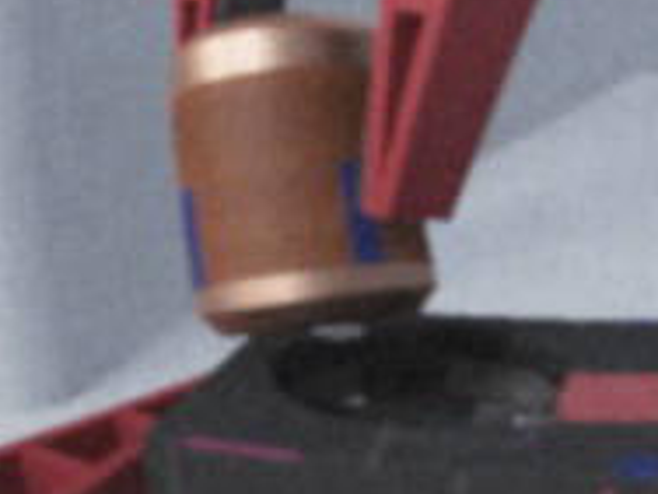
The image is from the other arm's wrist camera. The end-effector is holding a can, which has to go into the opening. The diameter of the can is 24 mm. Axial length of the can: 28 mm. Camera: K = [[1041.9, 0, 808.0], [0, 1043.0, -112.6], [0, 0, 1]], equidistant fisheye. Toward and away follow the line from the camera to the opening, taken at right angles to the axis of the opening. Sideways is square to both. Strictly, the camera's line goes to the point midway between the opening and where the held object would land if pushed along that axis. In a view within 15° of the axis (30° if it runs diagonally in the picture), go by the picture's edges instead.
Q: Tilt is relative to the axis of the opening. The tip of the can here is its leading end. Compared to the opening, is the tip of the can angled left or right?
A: Right.

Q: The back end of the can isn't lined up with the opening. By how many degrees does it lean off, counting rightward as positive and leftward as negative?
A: -8°

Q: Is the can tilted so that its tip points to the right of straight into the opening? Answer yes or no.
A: yes

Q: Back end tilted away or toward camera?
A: away

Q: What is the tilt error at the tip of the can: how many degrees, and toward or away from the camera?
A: 19° toward the camera

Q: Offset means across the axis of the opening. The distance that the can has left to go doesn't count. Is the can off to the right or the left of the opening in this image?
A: The left

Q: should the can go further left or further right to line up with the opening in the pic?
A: further right
